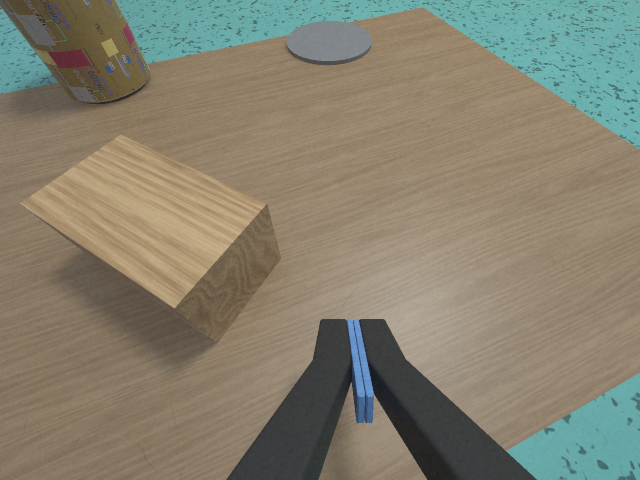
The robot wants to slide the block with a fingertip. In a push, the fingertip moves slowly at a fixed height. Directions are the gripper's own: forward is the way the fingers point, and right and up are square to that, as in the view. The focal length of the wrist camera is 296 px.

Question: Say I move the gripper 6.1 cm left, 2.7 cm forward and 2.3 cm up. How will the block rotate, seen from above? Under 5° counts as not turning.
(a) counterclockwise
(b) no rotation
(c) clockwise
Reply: b
